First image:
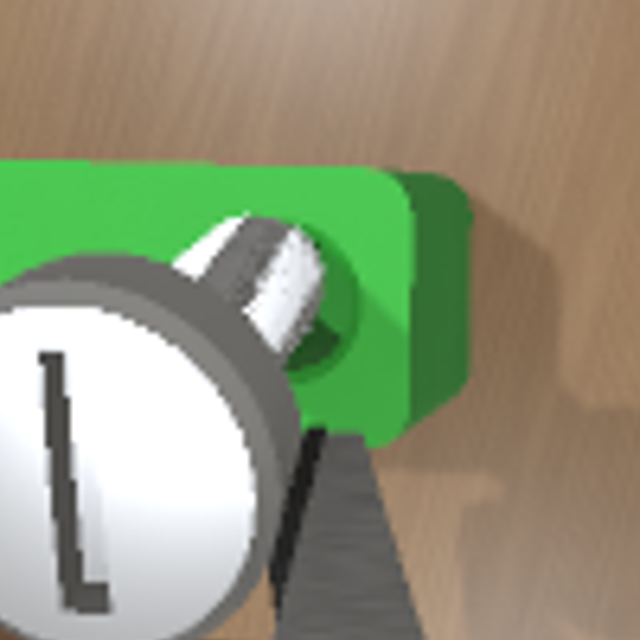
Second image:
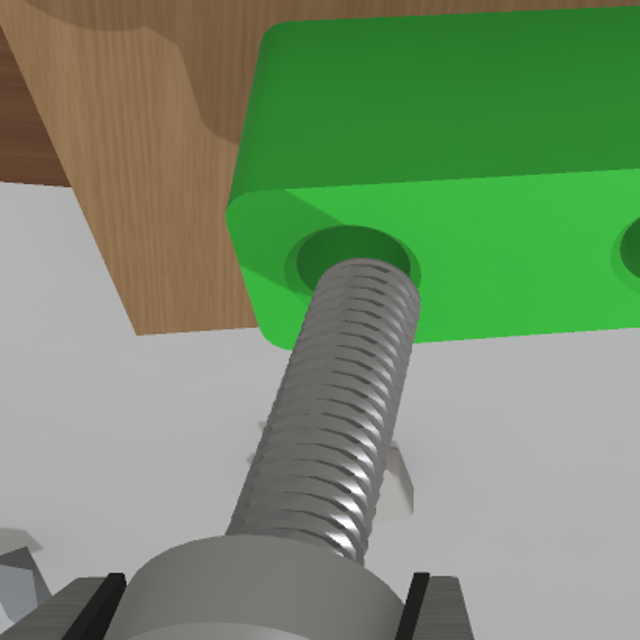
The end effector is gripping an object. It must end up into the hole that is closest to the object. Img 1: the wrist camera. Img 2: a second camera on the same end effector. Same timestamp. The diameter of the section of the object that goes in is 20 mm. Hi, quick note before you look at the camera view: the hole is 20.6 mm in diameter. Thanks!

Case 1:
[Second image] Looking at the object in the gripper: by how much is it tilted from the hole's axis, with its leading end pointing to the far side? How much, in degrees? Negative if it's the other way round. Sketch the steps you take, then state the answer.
Leading end at [369, 298]
50 mm back along its center line: [309, 501]
If it were straight, that would be at [353, 533]
The difference has a component of 26.3 px to the near side
At about 3.7 px/mm, that's 26.3 / 3.7 = 7.1 mm
Its rear end leans asin(7.1 / 50) = 8° that way, so its leading end points to the far side
Answer: 8

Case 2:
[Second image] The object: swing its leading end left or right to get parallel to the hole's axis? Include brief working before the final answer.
Leading end at [369, 298]
50 mm back along its center line: [309, 501]
If it were straight, that would be at [353, 533]
The difference has a component of 46.2 px left
At about 6.84 px/mm, that's 46.2 / 6.84 = 6.8 mm
Its rear end leans asin(6.8 / 50) = 8° that way, so its leading end points right
Answer: left

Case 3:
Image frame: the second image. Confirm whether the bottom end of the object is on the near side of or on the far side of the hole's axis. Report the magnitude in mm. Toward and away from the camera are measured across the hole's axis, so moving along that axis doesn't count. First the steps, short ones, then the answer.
The second image: leading end at [369, 298], hole at [353, 274]
The first image: leading end at [259, 279], hole at [281, 303]
Let g be the gap along the axis, d the offset away from the second image's camera, and s the offset to the right in the second image
s ≈ 3.1 mm
In the second image it looks 4.2 mm out along the axis: 0.71 g + 0.71 d - 0.01 s = 4.2
In the first image it looks -4.0 mm across the axis (down is positive): -0.9 d - 0.43 s = -4.0
Solving: g = 3.0 mm, d = 3.0 mm
Answer: 3.0 mm to the far side

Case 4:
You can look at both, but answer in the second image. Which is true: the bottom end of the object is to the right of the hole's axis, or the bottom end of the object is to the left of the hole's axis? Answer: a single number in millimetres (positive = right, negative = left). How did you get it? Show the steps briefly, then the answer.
Leading end at [369, 298], hole at [353, 274]
Gap along the axis ≈ 3.1 mm
Pushed straight in, it lands at [369, 286]
Its miss has a component of 17.3 px right
Scale that way ≈ 5.55 px/mm
Offset = 17.3 / 5.55 = 3.1 mm
Answer: 3.1
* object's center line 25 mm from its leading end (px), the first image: [222, 321]
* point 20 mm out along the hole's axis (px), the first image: [239, 312]
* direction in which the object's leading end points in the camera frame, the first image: [-0.01, -0.06, 1.00]
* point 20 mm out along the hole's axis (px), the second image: [346, 356]
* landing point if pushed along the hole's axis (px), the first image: [265, 278]

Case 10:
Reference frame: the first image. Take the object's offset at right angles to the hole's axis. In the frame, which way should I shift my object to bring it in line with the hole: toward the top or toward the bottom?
bottom

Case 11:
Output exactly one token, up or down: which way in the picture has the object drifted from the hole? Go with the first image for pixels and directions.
up
